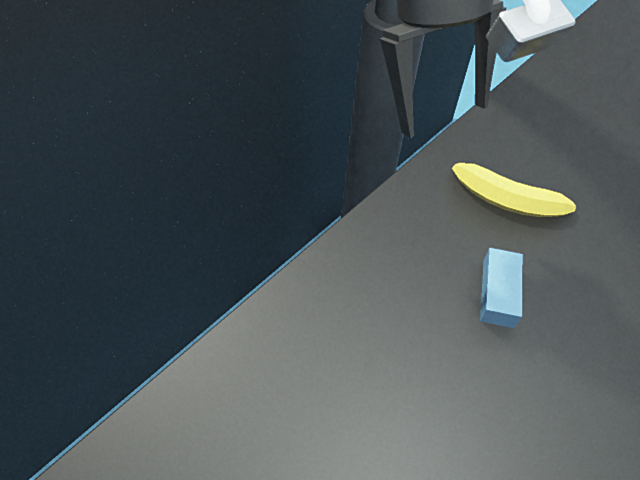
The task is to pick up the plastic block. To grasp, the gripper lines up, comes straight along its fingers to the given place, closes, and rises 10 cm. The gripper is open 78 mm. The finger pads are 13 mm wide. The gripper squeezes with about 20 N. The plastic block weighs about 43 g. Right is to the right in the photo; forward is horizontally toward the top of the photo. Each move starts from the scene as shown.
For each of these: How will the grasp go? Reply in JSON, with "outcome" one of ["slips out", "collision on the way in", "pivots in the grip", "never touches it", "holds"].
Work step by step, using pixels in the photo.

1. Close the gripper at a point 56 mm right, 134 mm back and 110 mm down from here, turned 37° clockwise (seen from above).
Open fingertips: (456, 310) and (543, 321)
Their height above the table: 16 mm
Way in: clear.
The fingers overlap it by 9 mm from their tips.
Width at the pads: 31 mm
Once gripped, the pads press on it head-on.
Weight: about 43 g
Center of mass: (501, 287)
The pads can hold that.
Answer: {"outcome": "holds"}

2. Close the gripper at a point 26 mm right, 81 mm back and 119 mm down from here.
Open fingertips: (424, 288) and (488, 256)
Their height above the table: 8 mm
Way in: a finger hits the plastic block at (493, 248).
Answer: {"outcome": "collision on the way in"}

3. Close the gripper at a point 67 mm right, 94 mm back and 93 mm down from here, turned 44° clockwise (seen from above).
Open fingertips: (467, 259) and (552, 278)
Their height above the table: 33 mm
Way in: clear.
Between the pads: nothing. They close 10 mm short of it.
Answer: {"outcome": "never touches it"}

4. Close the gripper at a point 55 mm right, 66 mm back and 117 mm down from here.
Open fingertips: (453, 274) and (514, 243)
Their height above the table: 9 mm
Way in: clear.
The fingers overlap it by 13 mm from their tips.
They meet a corner or a slope.
That's too steep for friction to hold.
Answer: {"outcome": "slips out"}

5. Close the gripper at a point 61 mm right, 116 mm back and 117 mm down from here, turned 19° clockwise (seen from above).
Open fingertips: (459, 309) and (538, 297)
Their height above the table: 9 mm
Way in: clear.
The fingers overlap it by 16 mm from their tips.
Width at the pads: 41 mm
Once gripped, the pads press on it head-on.
Weight: about 43 g
Center of mass: (501, 287)
The pads can hold that.
Answer: {"outcome": "holds"}

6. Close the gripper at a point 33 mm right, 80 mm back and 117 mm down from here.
Open fingertips: (431, 286) and (494, 253)
Their height above the table: 9 mm
Way in: a finger hits the plastic block at (499, 254).
Answer: {"outcome": "collision on the way in"}

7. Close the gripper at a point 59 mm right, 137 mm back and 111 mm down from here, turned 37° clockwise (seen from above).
Open fingertips: (459, 313) and (546, 324)
Their height above the table: 15 mm
Way in: clear.
The fingers overlap it by 9 mm from their tips.
Width at the pads: 31 mm
Once gripped, the pads press on it head-on.
Weight: about 43 g
Center of mass: (501, 287)
The pads can hold that.
Answer: {"outcome": "holds"}

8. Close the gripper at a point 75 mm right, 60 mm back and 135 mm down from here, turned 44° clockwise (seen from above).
Open fingertips: (459, 255) and (536, 272)
Their height above the table: -8 mm
Way in: a finger hits the table at (542, 261).
Answer: {"outcome": "collision on the way in"}
